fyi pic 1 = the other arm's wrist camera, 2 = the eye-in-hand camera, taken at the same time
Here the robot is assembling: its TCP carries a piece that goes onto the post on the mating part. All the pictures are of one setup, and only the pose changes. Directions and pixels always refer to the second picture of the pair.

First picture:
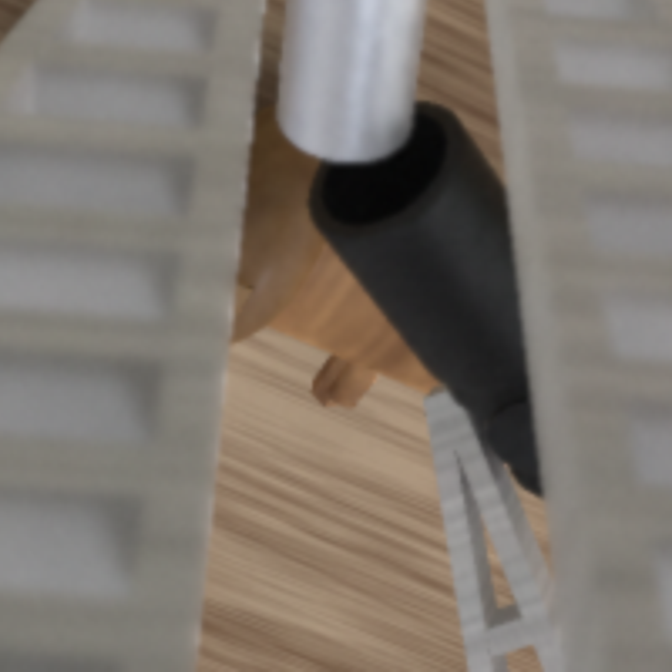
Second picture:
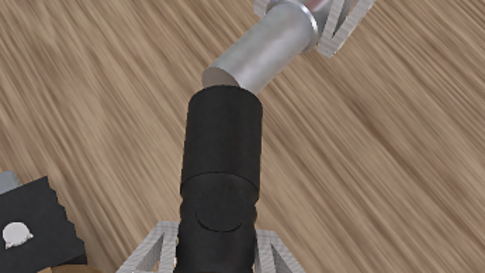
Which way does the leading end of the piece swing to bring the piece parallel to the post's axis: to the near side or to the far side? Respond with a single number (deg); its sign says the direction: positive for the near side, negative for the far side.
13

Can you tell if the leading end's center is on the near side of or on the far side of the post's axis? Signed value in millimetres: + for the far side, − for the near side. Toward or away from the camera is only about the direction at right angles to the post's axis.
-2.5

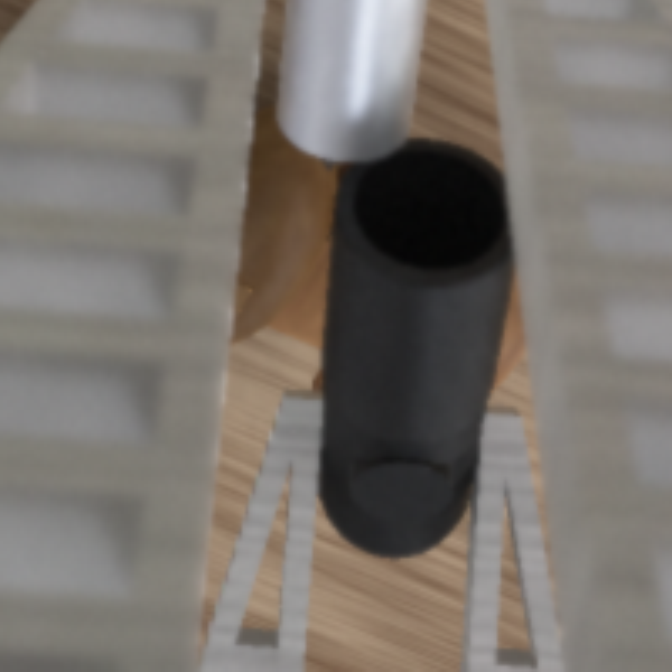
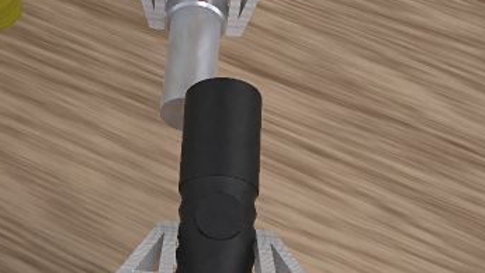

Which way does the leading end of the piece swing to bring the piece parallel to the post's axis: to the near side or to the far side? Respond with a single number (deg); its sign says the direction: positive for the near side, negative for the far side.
-8

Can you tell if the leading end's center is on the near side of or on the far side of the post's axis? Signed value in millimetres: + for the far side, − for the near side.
-8.9

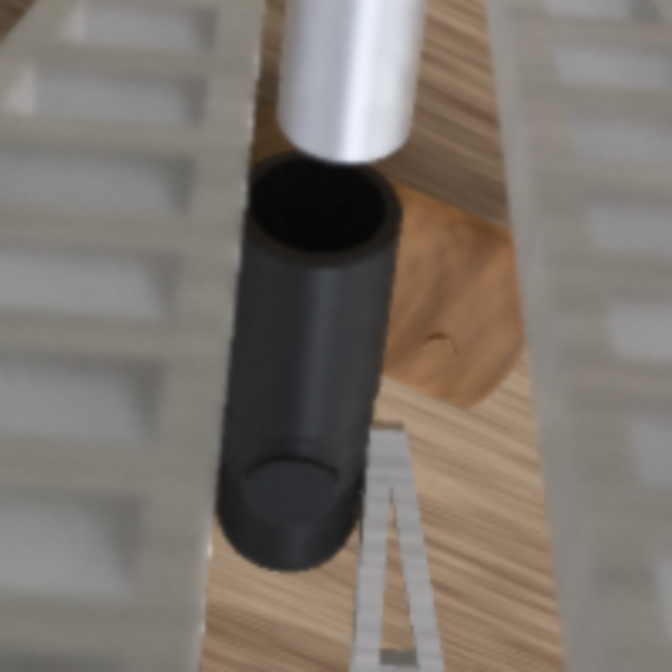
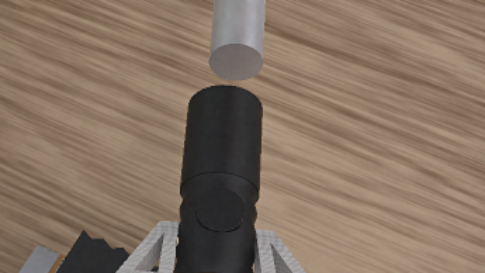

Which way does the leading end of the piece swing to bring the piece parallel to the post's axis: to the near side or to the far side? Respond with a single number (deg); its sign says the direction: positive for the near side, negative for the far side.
0

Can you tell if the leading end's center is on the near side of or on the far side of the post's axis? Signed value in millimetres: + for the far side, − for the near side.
1.4

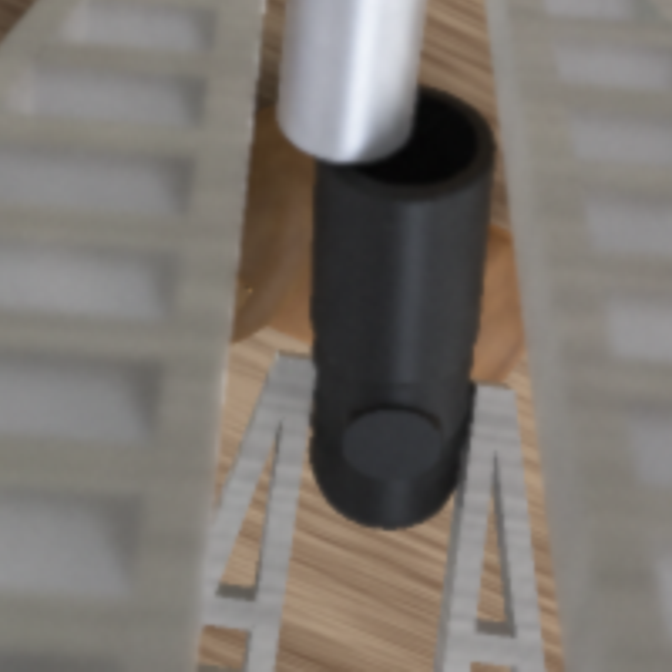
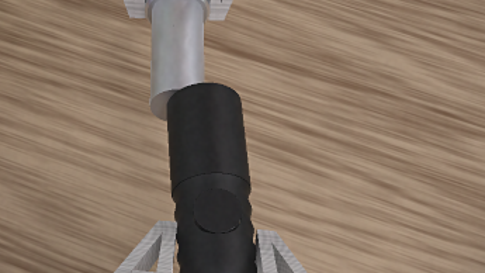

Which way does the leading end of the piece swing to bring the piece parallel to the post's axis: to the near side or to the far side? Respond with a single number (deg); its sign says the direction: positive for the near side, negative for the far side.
0

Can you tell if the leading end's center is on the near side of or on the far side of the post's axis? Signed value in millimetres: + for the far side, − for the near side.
-1.1
